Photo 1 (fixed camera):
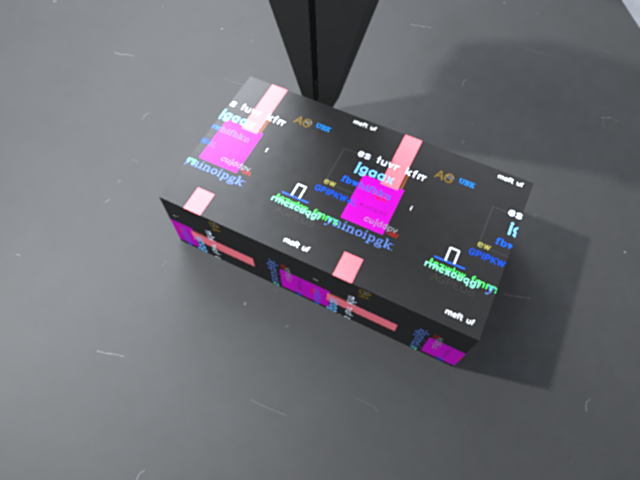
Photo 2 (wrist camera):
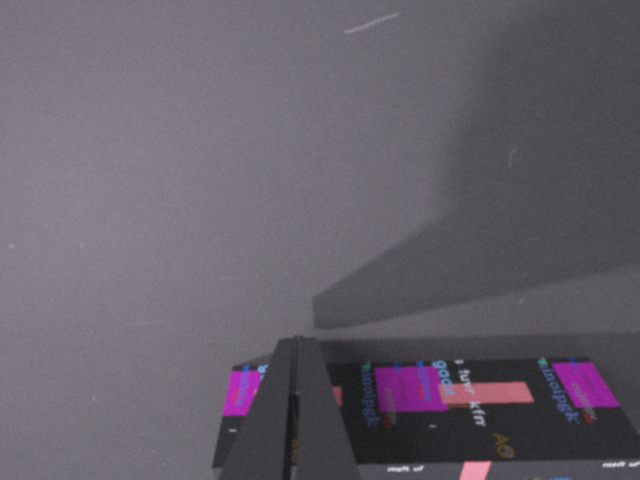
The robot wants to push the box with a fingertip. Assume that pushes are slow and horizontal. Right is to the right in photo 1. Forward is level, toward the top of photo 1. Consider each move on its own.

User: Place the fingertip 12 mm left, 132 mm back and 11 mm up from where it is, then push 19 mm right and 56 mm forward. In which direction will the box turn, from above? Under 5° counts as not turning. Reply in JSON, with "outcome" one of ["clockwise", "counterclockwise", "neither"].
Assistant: {"outcome": "neither"}

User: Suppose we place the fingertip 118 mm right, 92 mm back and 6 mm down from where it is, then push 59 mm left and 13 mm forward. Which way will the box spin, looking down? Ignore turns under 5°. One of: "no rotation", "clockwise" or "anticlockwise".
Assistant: no rotation

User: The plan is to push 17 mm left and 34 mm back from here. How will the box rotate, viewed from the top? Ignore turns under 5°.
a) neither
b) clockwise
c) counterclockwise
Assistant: c

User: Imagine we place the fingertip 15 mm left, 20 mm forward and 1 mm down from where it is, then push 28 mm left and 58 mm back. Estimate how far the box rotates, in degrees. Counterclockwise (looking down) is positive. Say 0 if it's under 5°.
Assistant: 24

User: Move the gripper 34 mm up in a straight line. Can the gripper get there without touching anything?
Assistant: Yes.

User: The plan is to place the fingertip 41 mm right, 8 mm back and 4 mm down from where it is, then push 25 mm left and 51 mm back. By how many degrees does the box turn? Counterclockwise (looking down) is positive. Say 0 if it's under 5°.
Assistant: 0

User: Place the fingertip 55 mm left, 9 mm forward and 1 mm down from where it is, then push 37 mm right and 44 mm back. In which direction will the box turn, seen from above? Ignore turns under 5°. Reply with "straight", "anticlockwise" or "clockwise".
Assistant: straight

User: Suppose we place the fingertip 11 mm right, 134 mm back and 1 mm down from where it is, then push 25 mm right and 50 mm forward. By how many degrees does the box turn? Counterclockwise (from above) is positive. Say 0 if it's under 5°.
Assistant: 24

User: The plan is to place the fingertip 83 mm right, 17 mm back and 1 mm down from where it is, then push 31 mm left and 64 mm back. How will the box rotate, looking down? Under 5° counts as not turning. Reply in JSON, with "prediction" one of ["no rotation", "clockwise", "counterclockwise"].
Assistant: {"prediction": "clockwise"}

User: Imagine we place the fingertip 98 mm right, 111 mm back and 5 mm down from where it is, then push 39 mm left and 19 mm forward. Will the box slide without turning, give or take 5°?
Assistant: Yes
